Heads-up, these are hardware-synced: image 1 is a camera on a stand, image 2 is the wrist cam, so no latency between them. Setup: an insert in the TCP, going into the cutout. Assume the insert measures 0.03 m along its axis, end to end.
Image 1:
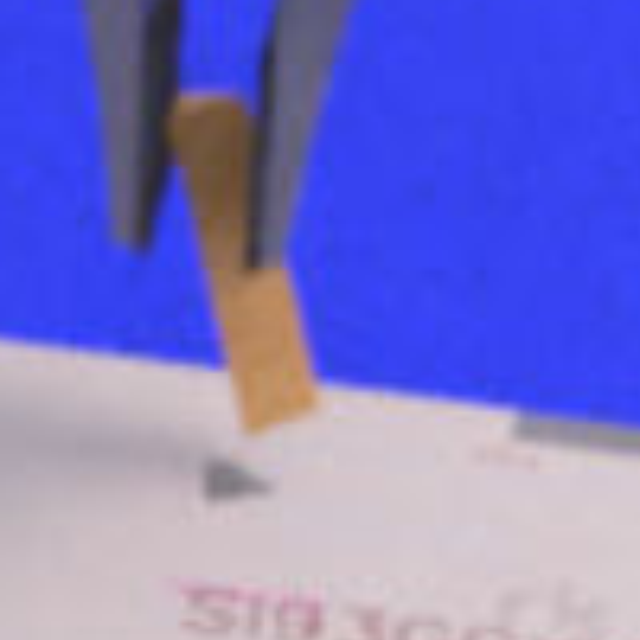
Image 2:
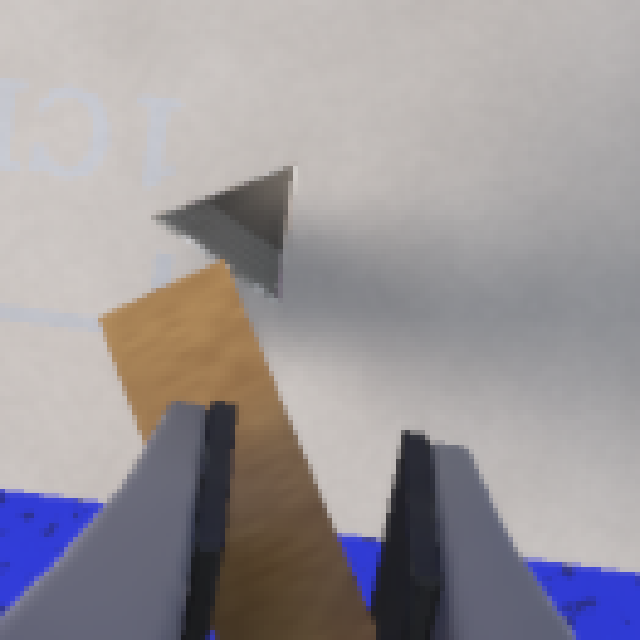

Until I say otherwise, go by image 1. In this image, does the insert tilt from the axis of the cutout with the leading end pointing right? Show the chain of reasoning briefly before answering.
Leading end at (275, 419)
20 mm back along its center line: (223, 207)
If it were straight, that would be at (297, 223)
The difference has a component of 75.5 px left
At about 11.46 px/mm, that's 75.5 / 11.46 = 6.6 mm
Its tail end leans asin(6.6 / 20) = 19° that way, so its leading end points right
Answer: Yes
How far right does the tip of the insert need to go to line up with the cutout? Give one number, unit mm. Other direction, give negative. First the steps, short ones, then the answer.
Leading end at (275, 419), cutout at (232, 481)
Gap along the axis ≈ 5.1 mm
Pushed straight in, it lands at (270, 467)
Its miss has a component of 35.9 px right
Scale that way ≈ 11.2 px/mm
Offset = 35.9 / 11.2 = 3.2 mm
Answer: -3.2
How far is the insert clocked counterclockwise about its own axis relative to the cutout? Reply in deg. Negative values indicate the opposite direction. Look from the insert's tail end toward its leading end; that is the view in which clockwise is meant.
-2
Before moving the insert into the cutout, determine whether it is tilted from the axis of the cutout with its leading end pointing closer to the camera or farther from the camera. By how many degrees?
Closer, 14 degrees
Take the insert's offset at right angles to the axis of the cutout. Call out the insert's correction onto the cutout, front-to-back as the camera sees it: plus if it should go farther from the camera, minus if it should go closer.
-3.0 mm
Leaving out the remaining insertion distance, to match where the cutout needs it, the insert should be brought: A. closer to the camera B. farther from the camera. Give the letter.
A
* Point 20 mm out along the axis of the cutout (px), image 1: (253, 287)
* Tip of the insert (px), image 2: (174, 314)
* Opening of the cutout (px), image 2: (242, 228)
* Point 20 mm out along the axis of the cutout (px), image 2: (217, 397)
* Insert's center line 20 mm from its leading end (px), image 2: (271, 565)
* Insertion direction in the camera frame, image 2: [0.14, -0.51, 0.85]
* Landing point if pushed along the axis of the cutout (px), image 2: (181, 273)
